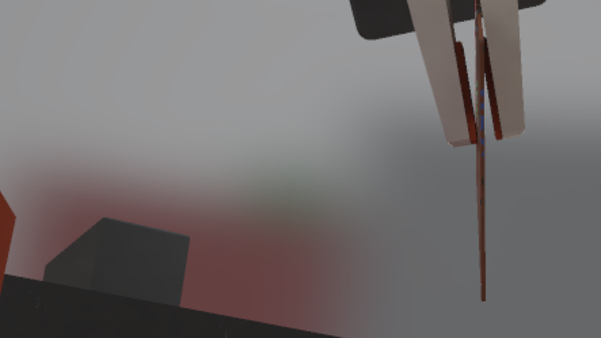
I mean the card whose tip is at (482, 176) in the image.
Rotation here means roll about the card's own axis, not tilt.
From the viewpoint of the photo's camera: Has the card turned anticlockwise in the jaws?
no
